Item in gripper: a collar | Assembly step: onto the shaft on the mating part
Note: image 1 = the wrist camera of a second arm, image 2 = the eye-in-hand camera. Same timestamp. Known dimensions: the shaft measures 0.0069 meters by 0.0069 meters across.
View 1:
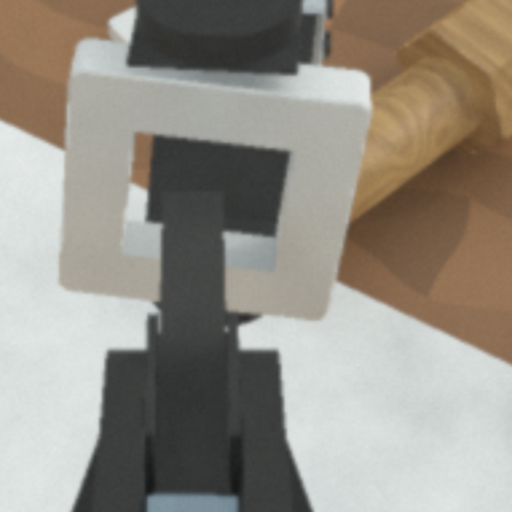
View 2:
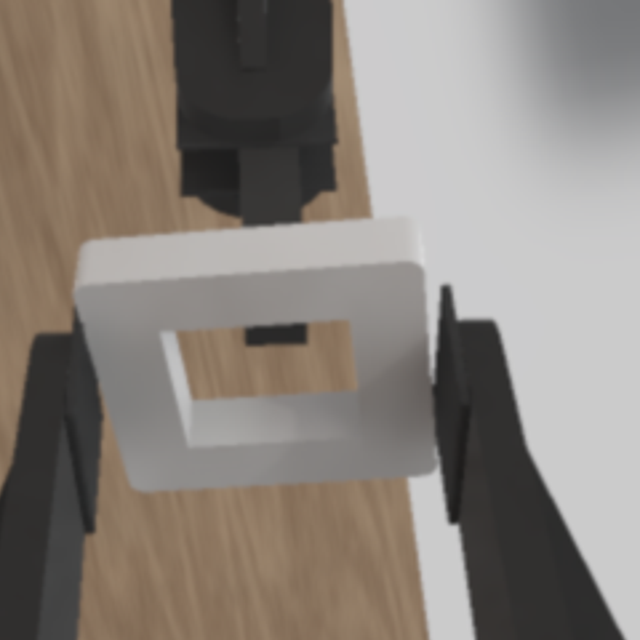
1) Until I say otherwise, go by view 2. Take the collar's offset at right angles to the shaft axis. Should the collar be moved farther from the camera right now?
Yes
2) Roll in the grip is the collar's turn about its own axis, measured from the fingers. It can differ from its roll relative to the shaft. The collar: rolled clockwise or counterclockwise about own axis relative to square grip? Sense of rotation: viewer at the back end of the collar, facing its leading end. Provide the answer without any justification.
Counterclockwise
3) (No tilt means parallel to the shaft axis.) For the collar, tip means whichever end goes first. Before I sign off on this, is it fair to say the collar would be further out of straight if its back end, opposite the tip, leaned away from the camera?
No
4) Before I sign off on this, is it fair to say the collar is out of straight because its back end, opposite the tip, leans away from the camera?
No
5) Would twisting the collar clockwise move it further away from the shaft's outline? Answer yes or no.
No
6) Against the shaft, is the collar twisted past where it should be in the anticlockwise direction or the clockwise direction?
anticlockwise
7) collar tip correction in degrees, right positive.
-2
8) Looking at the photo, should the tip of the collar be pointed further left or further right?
It should be pointed further left.
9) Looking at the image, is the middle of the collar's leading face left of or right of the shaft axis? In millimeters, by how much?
Left, 1 mm
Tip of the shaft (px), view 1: (192, 213)
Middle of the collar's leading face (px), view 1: (205, 204)
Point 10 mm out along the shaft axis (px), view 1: (193, 157)
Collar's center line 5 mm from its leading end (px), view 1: (208, 177)
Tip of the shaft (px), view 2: (276, 326)
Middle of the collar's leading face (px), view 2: (265, 339)
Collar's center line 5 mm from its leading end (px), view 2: (265, 376)
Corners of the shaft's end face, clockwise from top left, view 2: (242, 307), (308, 305), (308, 344), (244, 346)
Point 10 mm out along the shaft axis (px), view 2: (279, 403)
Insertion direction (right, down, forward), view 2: [0.00, -0.72, 0.70]
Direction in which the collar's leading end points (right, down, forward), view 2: [0.04, -0.67, 0.74]
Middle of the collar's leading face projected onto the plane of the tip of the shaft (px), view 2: (264, 317)
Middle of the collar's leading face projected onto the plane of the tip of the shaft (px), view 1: (205, 221)
